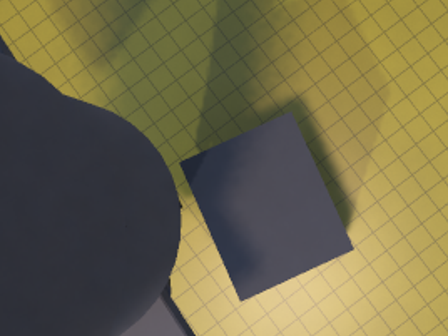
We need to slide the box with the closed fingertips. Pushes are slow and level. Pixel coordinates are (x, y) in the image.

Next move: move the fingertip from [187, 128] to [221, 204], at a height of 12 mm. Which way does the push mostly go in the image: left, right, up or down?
down

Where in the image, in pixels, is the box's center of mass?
[271, 202]

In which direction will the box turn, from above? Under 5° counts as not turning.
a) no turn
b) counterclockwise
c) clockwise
b
